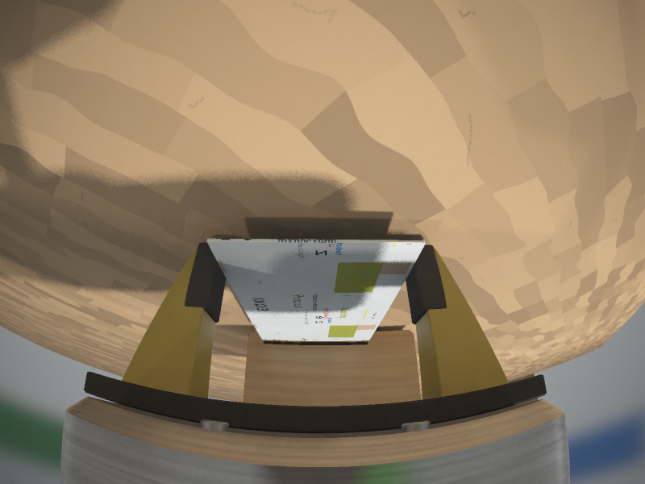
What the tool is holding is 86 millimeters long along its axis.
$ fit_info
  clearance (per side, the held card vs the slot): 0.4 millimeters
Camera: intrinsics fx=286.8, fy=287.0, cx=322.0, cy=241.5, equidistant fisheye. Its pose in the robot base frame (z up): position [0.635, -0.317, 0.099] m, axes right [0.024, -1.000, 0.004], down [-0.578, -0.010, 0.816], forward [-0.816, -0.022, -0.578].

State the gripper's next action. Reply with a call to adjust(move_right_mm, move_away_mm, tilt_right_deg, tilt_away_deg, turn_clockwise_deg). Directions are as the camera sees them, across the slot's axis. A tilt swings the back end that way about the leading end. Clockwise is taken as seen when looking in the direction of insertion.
adjust(0.1, -0.1, 0, 0, 0)
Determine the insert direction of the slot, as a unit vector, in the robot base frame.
[-1.00, 0.00, 0.00]
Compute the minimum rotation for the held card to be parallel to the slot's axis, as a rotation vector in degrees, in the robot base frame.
[0, 0, 0]
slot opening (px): x=315, y=343
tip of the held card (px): x=315, y=340
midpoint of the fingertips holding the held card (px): x=316, y=253
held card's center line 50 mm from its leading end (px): x=315, y=301
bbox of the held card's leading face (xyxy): [265, 338, 366, 340]
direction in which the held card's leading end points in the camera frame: [-0.02, 0.58, 0.82]
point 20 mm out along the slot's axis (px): x=316, y=332
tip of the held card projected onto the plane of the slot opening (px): x=315, y=343
